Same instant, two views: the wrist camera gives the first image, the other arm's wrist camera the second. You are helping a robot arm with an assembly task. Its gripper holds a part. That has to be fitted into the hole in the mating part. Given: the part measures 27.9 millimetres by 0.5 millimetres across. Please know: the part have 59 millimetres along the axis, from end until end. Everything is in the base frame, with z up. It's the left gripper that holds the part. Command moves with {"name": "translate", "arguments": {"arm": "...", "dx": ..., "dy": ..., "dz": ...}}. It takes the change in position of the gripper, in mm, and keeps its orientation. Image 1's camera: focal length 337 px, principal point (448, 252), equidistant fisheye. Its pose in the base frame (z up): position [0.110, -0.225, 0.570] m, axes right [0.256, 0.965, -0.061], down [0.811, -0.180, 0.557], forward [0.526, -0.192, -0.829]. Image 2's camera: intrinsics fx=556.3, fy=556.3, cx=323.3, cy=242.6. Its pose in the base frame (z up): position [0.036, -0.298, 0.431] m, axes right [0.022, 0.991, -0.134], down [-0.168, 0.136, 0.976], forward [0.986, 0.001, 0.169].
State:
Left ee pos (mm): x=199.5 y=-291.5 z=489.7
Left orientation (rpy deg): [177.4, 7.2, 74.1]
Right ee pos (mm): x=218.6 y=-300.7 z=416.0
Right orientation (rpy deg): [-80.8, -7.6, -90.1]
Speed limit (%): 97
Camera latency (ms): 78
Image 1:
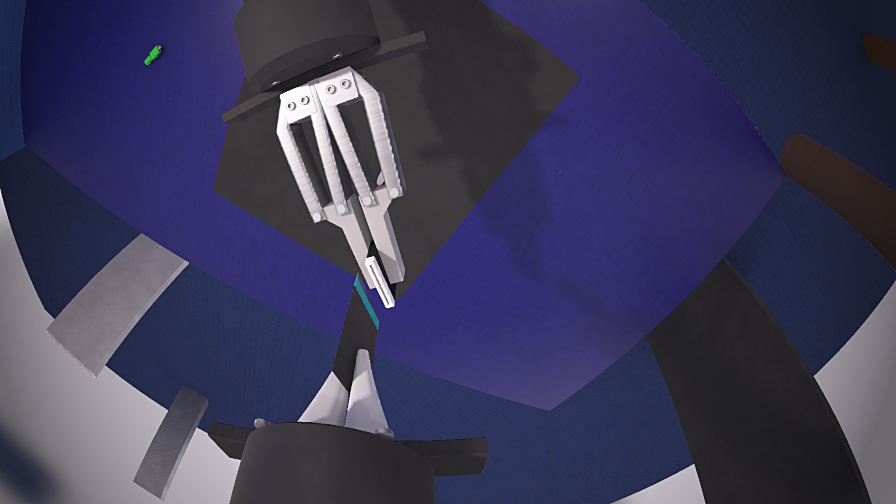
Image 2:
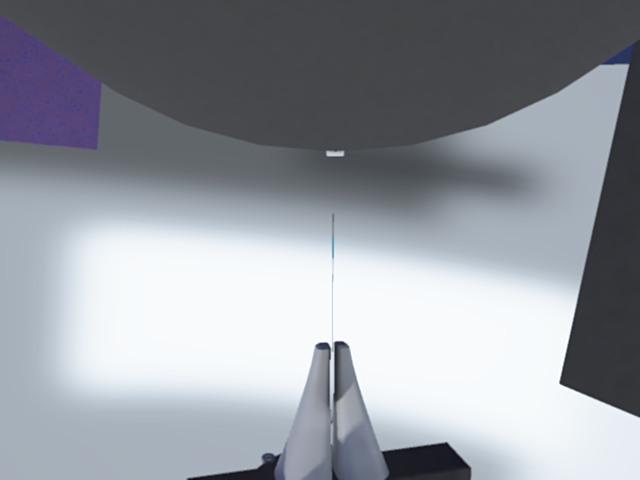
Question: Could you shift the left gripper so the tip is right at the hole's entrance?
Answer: {"name": "translate", "arguments": {"arm": "left", "dx": 8.5, "dy": -1.9, "dz": -18.1}}

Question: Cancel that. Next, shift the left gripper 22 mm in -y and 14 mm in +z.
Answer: {"name": "translate", "arguments": {"arm": "left", "dx": 0.0, "dy": -22.0, "dz": 14.0}}
